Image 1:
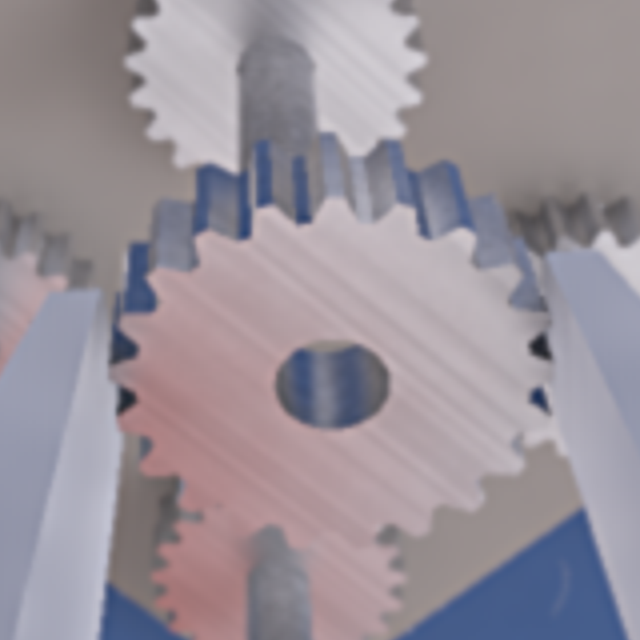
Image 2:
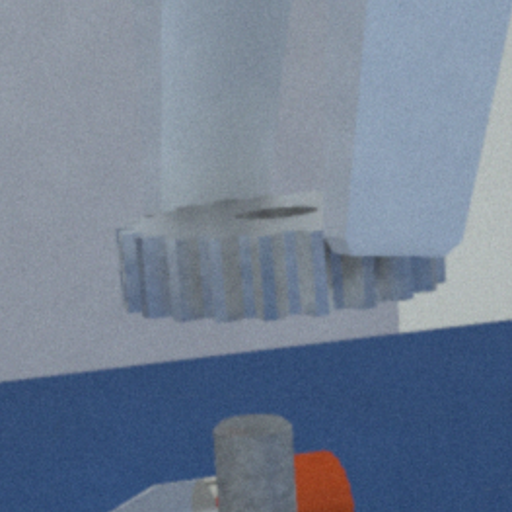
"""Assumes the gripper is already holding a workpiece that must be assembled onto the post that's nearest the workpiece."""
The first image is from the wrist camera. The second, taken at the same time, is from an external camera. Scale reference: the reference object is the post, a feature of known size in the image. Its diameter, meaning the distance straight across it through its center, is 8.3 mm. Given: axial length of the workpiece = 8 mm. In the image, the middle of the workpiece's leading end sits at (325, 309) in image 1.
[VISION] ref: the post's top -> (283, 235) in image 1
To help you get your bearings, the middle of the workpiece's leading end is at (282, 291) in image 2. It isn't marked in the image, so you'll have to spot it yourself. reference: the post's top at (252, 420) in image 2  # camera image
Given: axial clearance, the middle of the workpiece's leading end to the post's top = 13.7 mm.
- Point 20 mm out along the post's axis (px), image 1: (291, 397)
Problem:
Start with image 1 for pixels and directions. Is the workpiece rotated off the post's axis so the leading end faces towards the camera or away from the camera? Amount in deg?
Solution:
2° towards
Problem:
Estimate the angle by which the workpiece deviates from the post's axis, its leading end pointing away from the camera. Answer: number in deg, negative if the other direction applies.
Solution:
-2
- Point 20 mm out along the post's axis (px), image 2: (240, 231)
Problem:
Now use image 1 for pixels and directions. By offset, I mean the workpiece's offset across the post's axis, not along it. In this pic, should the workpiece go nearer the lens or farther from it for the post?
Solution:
Farther
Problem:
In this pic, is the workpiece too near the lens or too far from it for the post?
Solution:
Too near
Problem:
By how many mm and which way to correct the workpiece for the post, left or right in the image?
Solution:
3.1 mm left
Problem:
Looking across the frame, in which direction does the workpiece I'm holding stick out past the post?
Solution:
To the right.
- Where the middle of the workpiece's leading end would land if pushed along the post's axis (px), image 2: (290, 421)
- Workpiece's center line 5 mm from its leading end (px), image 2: (279, 243)
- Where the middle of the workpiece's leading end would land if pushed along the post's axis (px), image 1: (315, 206)
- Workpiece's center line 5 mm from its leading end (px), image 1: (329, 354)
